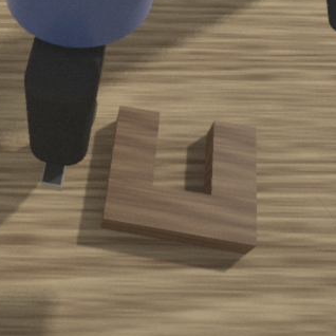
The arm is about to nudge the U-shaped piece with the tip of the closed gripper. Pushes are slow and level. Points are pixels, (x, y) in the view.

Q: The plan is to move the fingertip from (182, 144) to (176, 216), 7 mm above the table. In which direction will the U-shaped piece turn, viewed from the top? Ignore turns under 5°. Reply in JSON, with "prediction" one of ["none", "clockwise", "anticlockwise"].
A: {"prediction": "none"}

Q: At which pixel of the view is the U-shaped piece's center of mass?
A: (179, 183)

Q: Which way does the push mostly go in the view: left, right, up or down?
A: down
